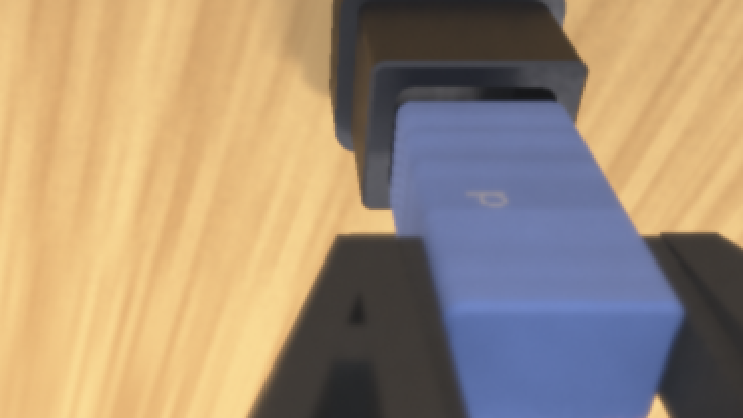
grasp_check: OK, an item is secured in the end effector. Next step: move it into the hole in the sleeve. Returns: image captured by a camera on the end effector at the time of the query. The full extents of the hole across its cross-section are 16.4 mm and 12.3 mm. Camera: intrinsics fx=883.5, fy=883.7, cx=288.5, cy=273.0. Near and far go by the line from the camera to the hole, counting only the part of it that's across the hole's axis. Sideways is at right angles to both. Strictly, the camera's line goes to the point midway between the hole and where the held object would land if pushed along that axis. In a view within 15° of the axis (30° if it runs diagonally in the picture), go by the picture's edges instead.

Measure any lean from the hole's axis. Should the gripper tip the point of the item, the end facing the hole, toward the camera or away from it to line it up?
Toward the camera

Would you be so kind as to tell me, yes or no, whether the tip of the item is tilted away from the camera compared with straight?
Yes

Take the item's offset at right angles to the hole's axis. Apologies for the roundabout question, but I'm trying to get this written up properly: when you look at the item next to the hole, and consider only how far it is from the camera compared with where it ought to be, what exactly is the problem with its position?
It's too close to the camera

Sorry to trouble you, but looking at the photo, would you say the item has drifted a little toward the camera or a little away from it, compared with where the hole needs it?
toward

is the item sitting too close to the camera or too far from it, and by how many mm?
too close to the camera, 3 mm
